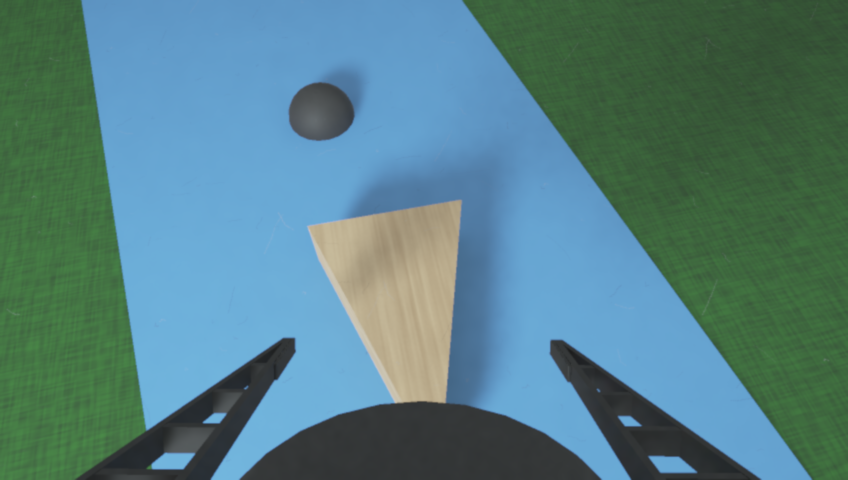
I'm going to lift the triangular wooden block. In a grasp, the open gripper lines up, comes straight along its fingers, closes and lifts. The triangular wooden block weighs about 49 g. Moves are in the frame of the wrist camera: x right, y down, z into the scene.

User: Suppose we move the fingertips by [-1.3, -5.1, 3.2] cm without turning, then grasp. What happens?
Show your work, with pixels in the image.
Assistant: Open fingertips: [280, 191] and [493, 192]
Their height above the table: 4.4 cm
Way in: clear.
Between the pads: nothing. They close 2.4 cm to the side of it.
Answer: The fingers miss it, and close on air.

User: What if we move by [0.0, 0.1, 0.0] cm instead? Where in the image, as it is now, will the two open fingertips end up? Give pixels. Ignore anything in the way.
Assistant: [295, 347] and [549, 349]

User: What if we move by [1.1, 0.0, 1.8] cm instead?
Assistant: [341, 334] and [569, 336]
